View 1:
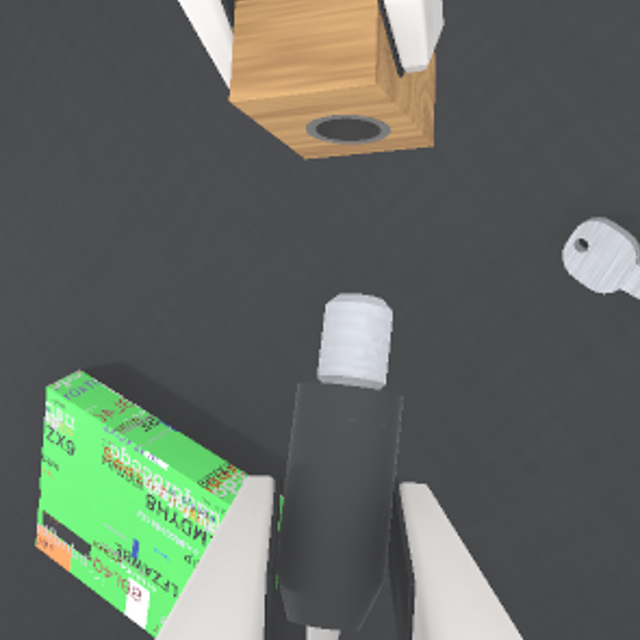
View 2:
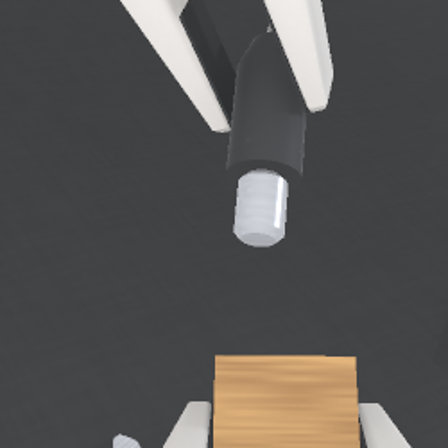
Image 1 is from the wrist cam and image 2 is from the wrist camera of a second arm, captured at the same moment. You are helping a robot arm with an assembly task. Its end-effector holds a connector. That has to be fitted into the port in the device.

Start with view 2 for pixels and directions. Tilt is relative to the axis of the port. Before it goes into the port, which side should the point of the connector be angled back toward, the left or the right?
It should be angled back toward the right.

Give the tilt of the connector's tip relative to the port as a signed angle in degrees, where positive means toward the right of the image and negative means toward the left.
-4°

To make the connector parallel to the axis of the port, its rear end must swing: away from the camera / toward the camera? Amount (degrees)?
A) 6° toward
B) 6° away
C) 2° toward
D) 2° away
D

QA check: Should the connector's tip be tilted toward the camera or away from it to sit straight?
The tip should be tilted 2° toward the camera.

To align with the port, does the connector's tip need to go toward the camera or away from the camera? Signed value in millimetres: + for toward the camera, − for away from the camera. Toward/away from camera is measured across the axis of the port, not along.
-1.5

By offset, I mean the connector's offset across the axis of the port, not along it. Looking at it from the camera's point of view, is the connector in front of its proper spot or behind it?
front
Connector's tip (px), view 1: (360, 298)
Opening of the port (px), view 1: (348, 129)
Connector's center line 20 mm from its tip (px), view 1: (345, 431)
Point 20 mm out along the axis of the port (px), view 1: (344, 250)
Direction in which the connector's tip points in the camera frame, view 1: [0.13, -0.96, 0.25]
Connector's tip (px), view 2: (258, 240)
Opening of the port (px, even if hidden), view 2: (276, 381)
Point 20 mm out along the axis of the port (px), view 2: (275, 280)
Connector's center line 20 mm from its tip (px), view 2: (265, 151)
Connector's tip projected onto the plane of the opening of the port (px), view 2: (258, 379)
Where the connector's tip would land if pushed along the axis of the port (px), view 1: (365, 124)
